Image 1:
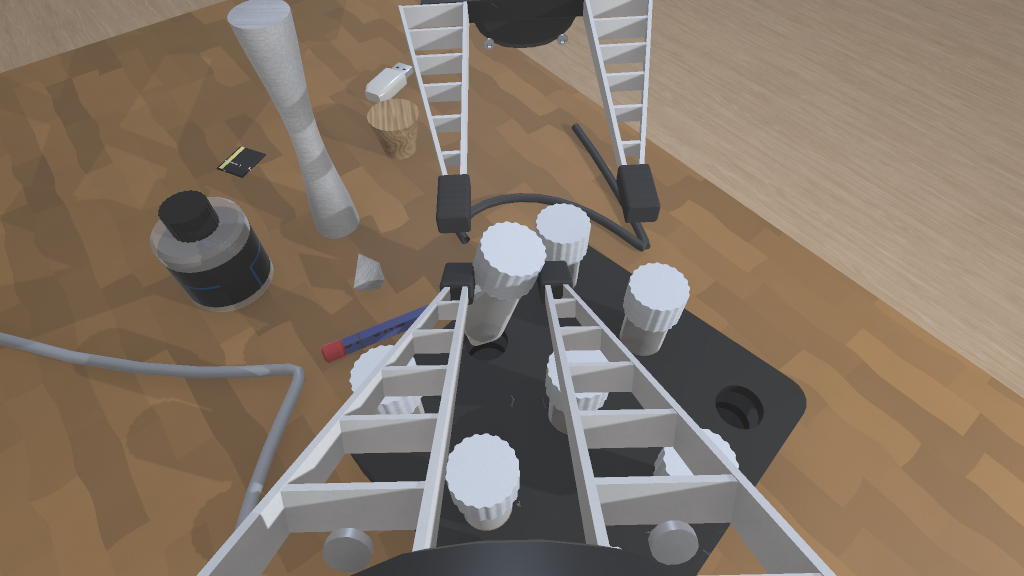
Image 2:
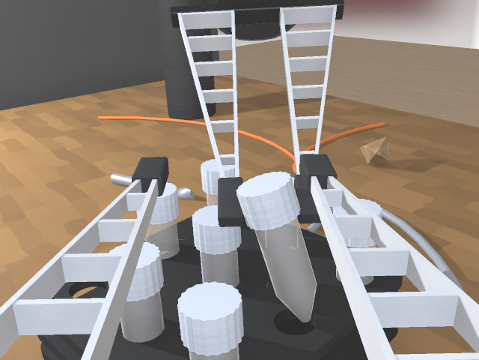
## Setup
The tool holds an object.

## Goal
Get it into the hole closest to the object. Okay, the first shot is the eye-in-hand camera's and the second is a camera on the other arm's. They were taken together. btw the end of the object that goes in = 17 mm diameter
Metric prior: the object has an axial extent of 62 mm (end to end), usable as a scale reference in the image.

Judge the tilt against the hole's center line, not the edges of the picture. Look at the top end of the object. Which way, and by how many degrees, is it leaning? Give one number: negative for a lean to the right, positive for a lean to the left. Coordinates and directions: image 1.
-14°
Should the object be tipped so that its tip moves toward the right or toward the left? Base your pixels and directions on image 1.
Its tip should move toward the right.
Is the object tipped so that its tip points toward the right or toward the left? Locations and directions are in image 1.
Its tip points toward the left.
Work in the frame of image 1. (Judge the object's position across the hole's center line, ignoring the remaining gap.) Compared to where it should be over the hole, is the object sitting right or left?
left
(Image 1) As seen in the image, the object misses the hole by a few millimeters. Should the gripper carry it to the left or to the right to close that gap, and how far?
To the right, 4.4 mm
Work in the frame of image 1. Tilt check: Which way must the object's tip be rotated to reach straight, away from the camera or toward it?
The tip must be rotated 4° toward the camera.
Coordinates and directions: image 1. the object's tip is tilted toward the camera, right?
no
